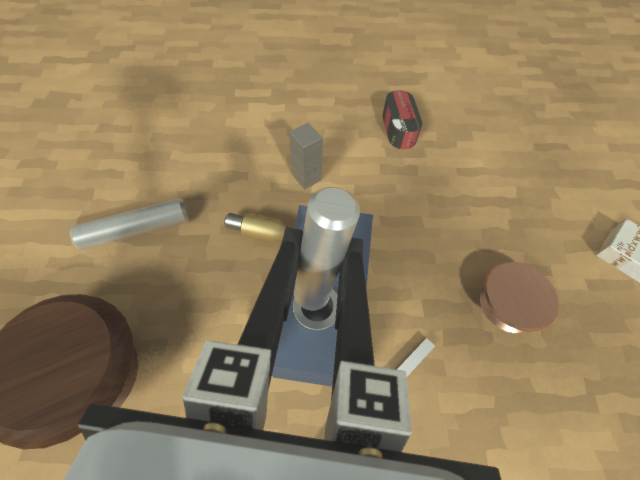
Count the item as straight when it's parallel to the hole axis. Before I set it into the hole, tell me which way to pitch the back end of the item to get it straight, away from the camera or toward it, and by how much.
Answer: Toward the camera by 3°
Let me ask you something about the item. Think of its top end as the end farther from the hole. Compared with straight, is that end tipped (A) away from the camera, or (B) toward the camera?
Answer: A
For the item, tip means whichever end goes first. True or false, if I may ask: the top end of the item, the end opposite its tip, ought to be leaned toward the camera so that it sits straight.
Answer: True
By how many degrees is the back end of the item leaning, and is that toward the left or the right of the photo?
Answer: 6°, toward the right.
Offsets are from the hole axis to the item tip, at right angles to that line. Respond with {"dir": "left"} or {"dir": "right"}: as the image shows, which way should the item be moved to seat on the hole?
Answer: {"dir": "right"}
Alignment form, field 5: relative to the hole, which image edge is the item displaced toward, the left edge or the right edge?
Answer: Left edge
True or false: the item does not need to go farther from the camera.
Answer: False
